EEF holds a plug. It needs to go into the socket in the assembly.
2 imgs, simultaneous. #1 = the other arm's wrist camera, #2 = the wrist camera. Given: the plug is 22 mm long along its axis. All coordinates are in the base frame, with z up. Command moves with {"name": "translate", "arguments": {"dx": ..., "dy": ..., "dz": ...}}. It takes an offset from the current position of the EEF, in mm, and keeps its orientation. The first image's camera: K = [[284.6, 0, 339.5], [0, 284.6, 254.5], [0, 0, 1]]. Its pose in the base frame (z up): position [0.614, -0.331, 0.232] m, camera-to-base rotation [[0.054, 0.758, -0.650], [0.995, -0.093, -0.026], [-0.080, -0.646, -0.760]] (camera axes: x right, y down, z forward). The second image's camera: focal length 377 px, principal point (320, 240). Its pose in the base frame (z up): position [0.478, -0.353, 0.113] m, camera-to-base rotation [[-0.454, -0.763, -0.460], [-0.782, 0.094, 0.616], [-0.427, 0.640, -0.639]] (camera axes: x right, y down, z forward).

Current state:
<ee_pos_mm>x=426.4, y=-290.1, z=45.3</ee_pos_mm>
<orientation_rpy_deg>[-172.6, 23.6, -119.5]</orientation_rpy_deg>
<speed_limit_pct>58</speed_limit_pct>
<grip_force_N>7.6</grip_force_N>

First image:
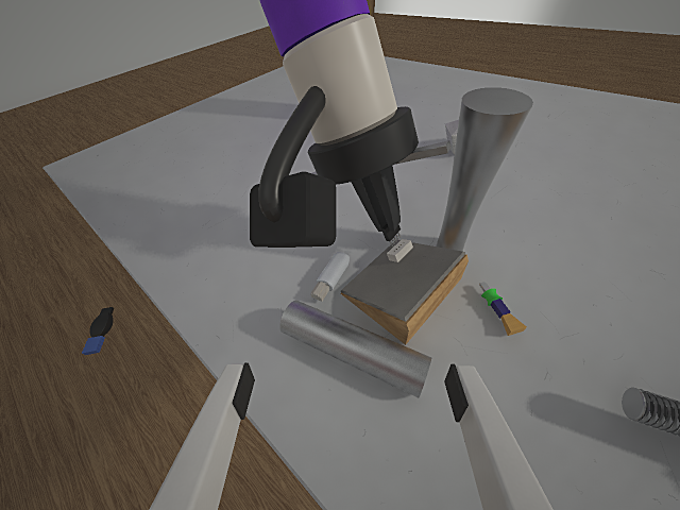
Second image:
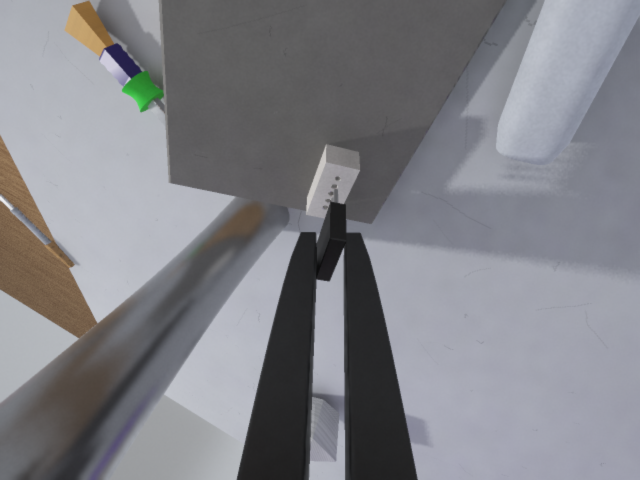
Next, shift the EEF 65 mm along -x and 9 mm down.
{"name": "translate", "arguments": {"dx": -65.0, "dy": 0.0, "dz": -9.0}}
